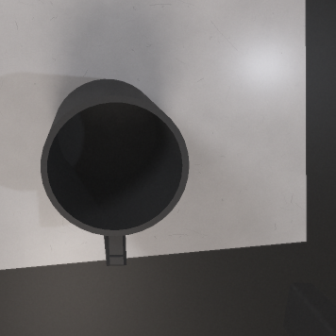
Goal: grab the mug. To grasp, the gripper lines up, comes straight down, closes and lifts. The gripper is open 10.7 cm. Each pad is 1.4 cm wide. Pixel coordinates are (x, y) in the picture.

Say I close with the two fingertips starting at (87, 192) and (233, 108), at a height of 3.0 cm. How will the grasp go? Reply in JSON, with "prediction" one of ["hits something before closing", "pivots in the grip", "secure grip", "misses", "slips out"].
{"prediction": "hits something before closing"}
